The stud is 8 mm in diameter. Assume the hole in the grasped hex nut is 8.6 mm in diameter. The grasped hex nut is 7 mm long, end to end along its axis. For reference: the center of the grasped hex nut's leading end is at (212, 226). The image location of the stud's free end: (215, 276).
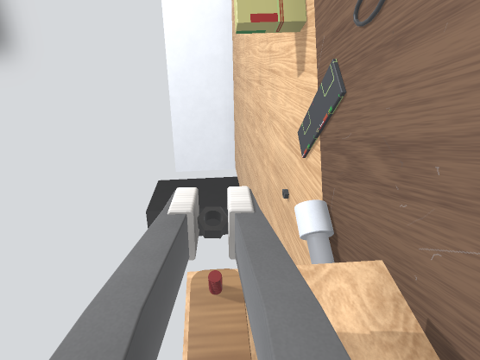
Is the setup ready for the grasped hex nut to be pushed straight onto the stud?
Not yet. Tilt the grasped hex nut's rear end 3° left and 10° away from the camera, pivoting on its leading end. Shift the grasped hex nut 3.3 mm away from the camera. Then slide it straight on.

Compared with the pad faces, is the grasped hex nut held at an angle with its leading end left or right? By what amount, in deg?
Left, 3°

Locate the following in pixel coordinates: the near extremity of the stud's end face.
(215, 282)

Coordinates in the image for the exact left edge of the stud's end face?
(208, 276)

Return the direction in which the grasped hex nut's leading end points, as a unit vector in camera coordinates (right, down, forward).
[-0.05, 0.75, 0.66]

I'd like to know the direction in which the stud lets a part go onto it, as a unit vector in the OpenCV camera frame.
[0.02, 0.85, 0.53]

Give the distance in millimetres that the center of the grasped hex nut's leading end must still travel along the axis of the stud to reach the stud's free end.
43.4 mm

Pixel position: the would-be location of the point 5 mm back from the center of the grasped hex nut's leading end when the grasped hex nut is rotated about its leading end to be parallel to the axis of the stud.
(212, 219)

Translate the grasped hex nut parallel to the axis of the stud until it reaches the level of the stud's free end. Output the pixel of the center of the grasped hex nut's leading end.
(215, 281)

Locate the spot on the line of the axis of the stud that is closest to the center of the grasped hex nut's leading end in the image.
(212, 221)
